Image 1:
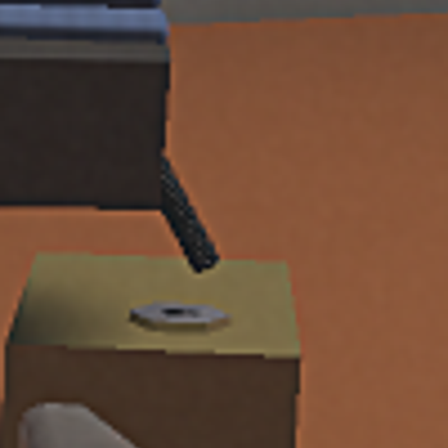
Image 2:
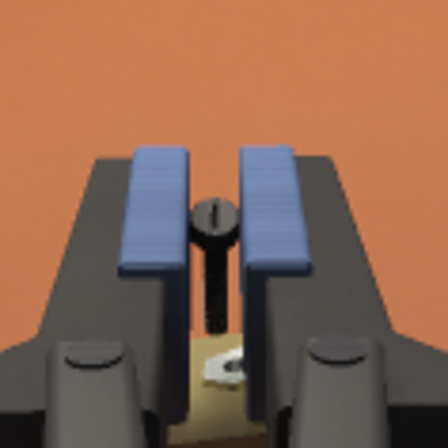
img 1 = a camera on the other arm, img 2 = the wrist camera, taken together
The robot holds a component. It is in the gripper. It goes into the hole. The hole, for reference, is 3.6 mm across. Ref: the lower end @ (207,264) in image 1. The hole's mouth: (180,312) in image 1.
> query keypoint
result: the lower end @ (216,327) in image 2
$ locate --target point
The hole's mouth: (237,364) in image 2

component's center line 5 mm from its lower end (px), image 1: (183,220)
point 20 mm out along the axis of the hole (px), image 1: (191,98)
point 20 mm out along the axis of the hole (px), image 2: (206,213)
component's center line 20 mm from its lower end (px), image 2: (215,225)
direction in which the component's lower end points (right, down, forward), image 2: [-0.04, 0.59, 0.81]
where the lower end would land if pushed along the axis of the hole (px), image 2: (222,358)
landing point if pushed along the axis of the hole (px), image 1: (204,309)
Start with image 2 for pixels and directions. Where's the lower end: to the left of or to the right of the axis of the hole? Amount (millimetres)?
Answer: left, 1.6 mm
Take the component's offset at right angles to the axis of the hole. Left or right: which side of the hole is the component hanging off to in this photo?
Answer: left
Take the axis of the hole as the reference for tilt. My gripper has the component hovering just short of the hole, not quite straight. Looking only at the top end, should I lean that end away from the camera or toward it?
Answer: Away from the camera.
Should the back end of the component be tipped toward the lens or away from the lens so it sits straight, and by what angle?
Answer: Away from the lens, 31°
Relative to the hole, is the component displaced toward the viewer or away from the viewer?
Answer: Away from the viewer
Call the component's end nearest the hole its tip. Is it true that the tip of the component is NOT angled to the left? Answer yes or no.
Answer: no
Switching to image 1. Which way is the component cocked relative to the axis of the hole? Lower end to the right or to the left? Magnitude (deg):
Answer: right, 29°
